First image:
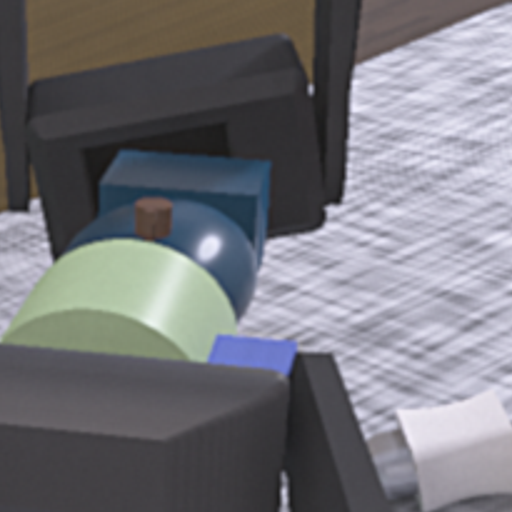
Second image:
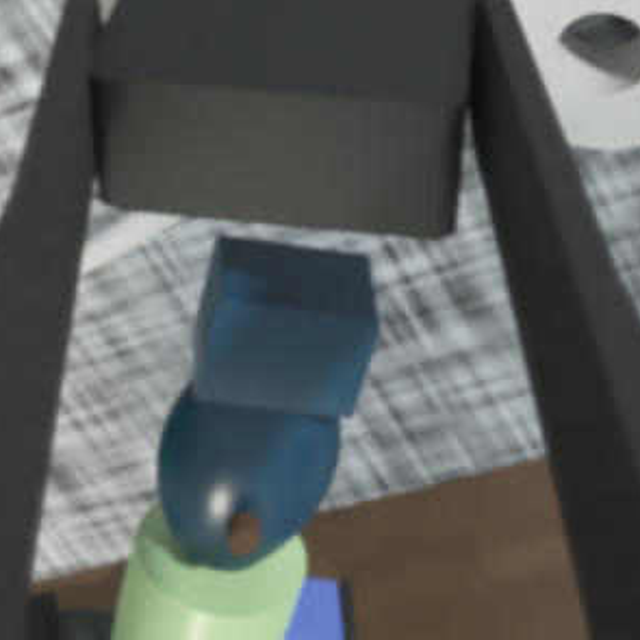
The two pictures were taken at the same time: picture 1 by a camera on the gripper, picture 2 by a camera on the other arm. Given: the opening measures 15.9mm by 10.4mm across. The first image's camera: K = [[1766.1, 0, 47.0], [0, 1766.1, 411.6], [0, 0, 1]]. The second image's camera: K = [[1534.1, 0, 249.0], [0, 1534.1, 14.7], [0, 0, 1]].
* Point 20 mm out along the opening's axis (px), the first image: [173, 251]

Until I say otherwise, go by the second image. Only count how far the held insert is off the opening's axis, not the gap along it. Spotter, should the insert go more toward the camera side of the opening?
No
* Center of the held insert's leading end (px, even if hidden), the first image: [194, 200]

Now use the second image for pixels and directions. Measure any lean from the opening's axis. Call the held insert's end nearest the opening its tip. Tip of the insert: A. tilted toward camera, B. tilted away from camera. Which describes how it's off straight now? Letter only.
B

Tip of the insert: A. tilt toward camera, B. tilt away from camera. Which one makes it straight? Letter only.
A

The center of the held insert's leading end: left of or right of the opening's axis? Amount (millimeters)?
2.8 mm right
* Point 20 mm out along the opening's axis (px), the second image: [269, 329]
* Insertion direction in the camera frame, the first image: [0.00, -0.47, 0.88]

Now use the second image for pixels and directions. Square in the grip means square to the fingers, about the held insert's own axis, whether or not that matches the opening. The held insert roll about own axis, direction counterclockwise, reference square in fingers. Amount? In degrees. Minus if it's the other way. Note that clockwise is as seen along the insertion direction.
0
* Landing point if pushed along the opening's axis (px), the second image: [297, 185]
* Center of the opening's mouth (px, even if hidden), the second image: [267, 171]

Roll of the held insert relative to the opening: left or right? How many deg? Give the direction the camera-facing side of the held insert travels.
11° right

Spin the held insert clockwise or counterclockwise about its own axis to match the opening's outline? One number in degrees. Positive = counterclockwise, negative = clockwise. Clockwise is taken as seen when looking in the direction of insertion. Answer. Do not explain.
+11
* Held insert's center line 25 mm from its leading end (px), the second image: [245, 462]
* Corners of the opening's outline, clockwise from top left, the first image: [83, 152], [225, 125], [239, 212], [100, 238]
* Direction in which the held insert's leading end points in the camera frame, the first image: [0.22, -0.41, 0.88]
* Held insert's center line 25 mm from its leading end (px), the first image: [155, 282]
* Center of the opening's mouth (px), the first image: [162, 182]
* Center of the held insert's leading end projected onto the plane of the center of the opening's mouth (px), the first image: [187, 164]
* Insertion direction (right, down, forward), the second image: [-0.02, -0.84, -0.54]
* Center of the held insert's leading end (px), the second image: [298, 276]
